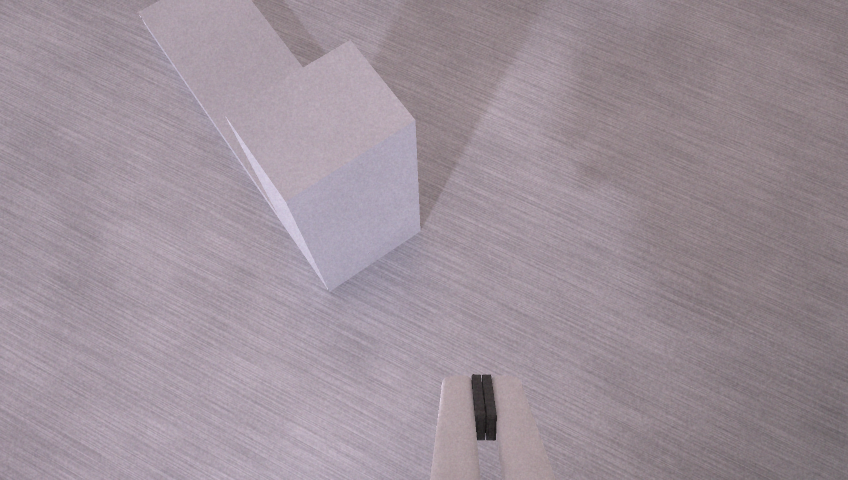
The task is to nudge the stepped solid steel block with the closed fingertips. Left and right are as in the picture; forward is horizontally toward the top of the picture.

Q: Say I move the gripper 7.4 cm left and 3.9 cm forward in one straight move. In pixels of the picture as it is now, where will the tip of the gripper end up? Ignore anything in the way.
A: [153, 216]

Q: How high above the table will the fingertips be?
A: 6.6 cm

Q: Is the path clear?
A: Yes.

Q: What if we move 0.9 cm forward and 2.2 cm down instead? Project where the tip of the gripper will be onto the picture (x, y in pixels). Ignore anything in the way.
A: [474, 361]

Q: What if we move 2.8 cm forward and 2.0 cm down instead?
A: [472, 285]

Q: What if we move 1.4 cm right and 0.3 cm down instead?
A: [545, 387]

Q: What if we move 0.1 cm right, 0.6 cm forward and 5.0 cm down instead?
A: [472, 392]

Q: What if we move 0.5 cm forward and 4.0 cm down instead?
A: [470, 391]

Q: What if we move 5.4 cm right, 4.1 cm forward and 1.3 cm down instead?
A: [694, 222]
